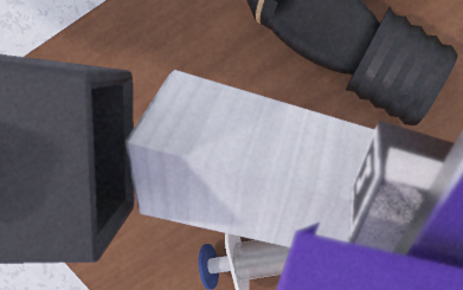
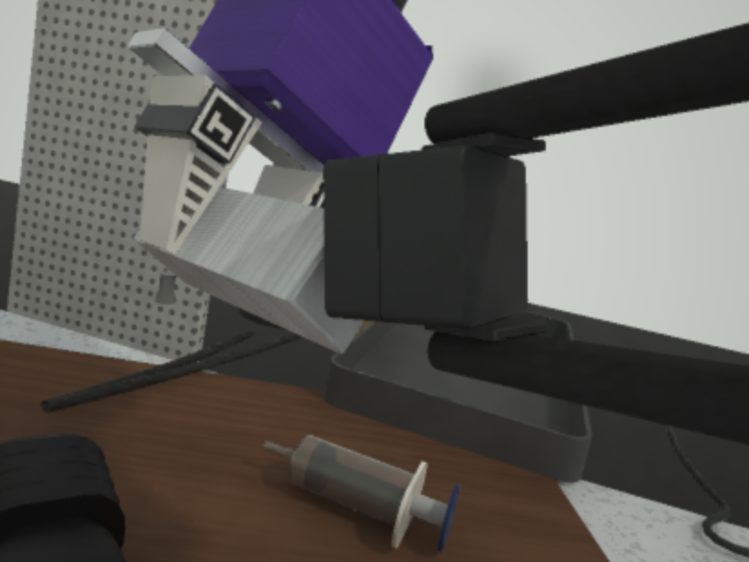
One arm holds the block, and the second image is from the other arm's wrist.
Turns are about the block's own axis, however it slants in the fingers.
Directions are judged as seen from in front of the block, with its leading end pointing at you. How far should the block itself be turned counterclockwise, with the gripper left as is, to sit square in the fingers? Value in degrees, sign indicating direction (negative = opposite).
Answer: 11

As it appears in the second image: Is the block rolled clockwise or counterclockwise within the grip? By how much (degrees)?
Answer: clockwise, 11°

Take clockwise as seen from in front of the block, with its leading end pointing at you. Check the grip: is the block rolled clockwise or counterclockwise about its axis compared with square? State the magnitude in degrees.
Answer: clockwise, 11°
